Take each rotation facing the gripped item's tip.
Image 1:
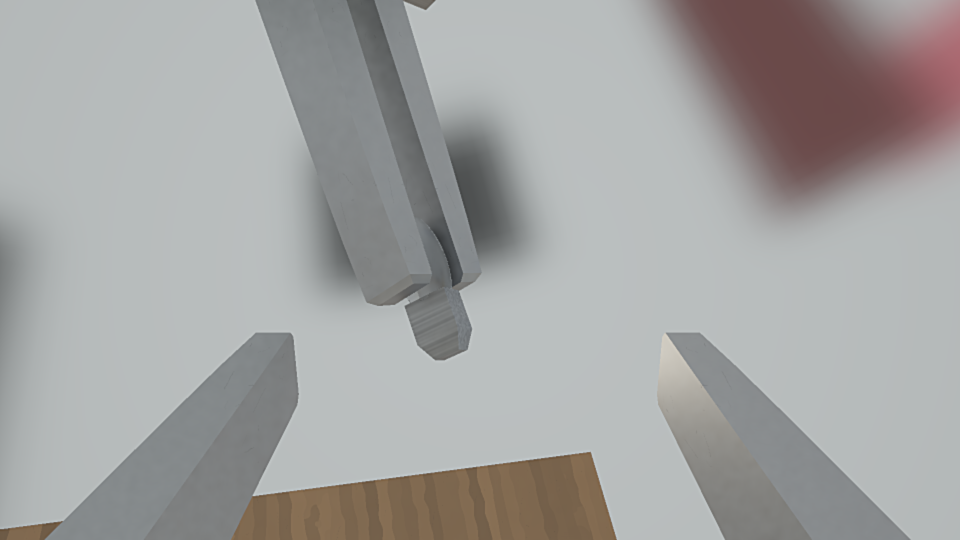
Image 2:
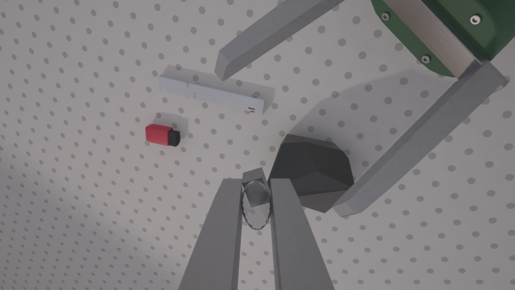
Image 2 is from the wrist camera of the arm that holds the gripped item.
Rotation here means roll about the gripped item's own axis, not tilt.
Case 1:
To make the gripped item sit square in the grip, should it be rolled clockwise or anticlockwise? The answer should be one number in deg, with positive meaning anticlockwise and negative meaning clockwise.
18
